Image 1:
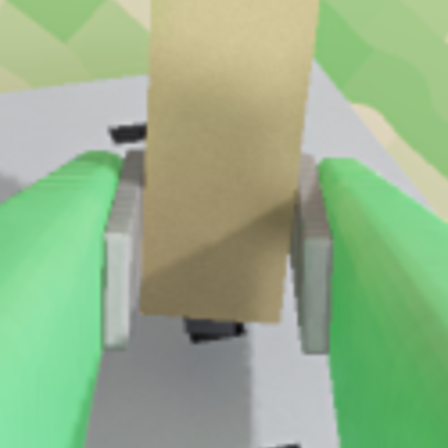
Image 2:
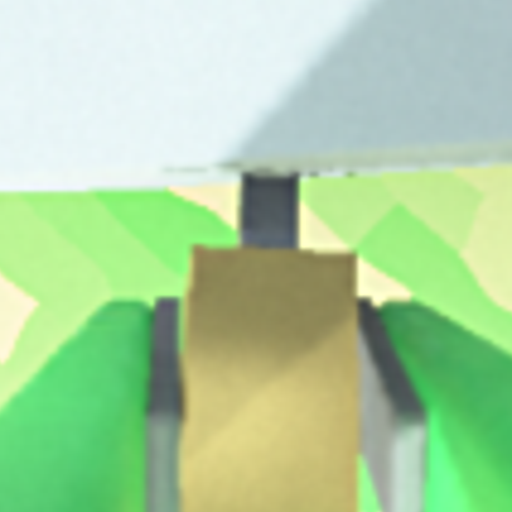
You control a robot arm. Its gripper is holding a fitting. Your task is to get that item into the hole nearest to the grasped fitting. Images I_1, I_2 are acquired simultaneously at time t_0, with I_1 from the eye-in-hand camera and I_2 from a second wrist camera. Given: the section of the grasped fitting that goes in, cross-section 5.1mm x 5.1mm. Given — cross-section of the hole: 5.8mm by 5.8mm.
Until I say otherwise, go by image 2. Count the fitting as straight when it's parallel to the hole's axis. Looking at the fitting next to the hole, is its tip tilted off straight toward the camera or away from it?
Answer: Its tip is tilted off away from the camera.
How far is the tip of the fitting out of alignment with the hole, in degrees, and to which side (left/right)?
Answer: 4 degrees, right
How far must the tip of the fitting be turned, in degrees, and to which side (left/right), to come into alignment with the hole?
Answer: 4 degrees, left
